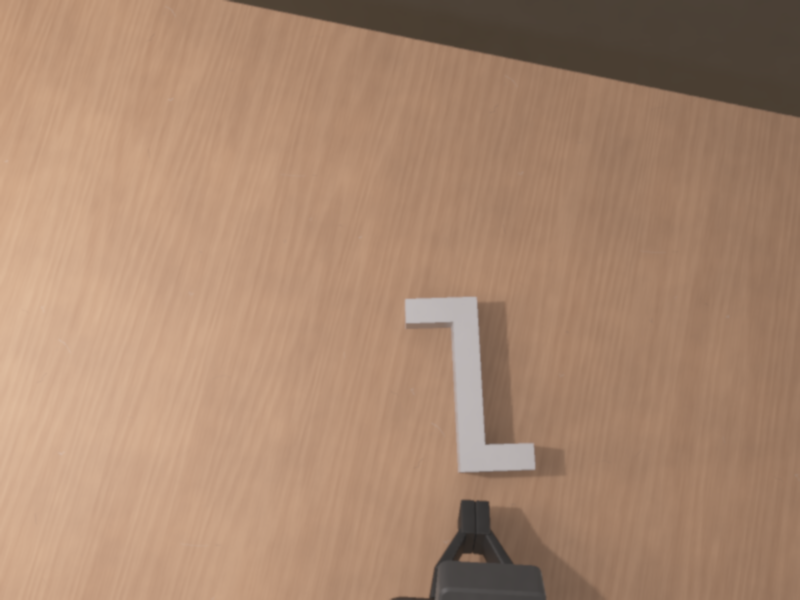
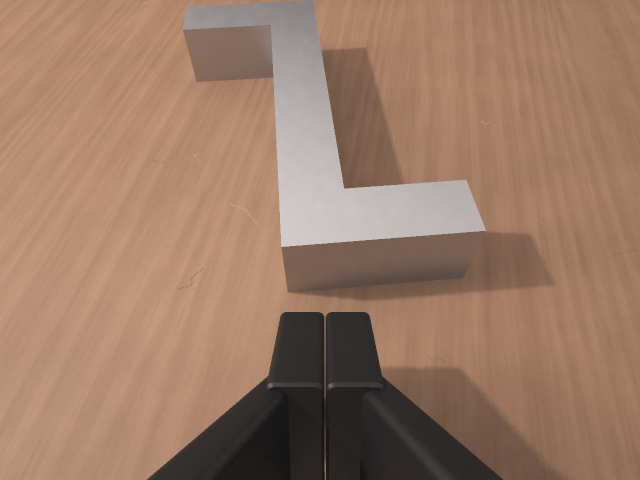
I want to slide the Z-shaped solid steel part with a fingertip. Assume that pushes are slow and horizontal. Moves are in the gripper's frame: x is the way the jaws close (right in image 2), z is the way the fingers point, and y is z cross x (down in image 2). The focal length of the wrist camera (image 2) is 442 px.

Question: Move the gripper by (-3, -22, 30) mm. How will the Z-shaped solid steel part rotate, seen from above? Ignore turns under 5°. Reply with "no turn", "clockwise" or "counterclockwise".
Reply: no turn

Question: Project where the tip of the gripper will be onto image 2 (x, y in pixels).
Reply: (313, 231)

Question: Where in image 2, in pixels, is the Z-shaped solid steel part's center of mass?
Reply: (302, 120)

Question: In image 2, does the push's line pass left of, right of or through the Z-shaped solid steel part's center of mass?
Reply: Through it

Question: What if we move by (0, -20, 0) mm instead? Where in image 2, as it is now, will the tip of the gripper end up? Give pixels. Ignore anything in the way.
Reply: (324, 280)
